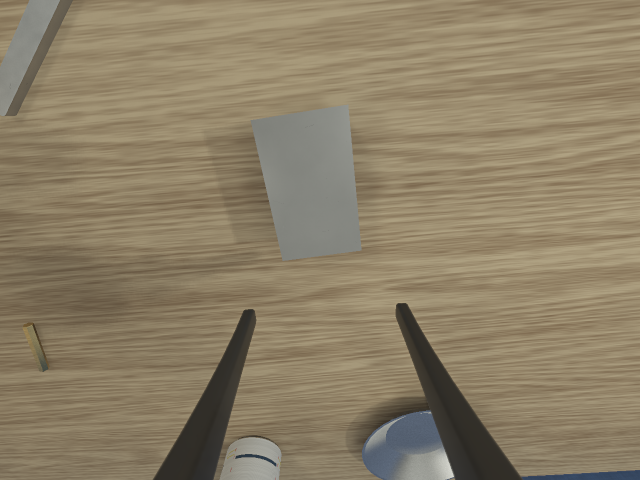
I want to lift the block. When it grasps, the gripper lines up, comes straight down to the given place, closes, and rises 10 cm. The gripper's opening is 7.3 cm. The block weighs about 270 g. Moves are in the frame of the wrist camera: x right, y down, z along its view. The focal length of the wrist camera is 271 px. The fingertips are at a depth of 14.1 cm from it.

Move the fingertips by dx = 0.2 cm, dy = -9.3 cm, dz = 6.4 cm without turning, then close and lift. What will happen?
A finger hits the block on the way in.

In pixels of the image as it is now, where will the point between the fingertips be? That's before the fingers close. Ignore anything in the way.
[327, 167]

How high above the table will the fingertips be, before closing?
1.7 cm

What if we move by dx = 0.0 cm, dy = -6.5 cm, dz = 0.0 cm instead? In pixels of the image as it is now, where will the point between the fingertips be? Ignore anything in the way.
[325, 188]

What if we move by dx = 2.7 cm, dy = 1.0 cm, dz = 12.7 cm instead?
[350, 288]

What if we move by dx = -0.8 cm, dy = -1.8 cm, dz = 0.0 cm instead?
[310, 277]

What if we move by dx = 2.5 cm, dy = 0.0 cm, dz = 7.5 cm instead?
[354, 287]

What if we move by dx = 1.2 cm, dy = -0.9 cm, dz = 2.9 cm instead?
[344, 286]

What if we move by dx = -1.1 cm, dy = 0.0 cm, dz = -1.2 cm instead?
[303, 319]

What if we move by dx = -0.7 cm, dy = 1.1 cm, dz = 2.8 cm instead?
[312, 318]
